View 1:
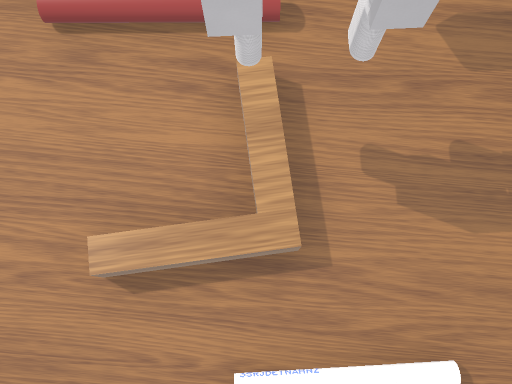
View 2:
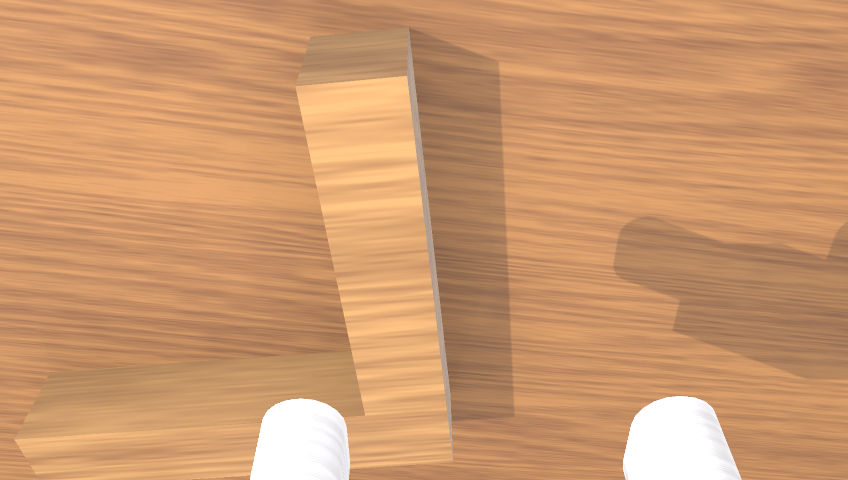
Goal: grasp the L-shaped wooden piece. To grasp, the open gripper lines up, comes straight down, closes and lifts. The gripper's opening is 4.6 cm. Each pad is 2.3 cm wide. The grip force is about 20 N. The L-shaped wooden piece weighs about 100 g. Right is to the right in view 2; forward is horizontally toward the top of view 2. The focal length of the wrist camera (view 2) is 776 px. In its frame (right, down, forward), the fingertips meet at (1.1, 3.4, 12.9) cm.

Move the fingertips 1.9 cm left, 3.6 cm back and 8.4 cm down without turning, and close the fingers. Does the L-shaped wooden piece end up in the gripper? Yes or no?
Yes
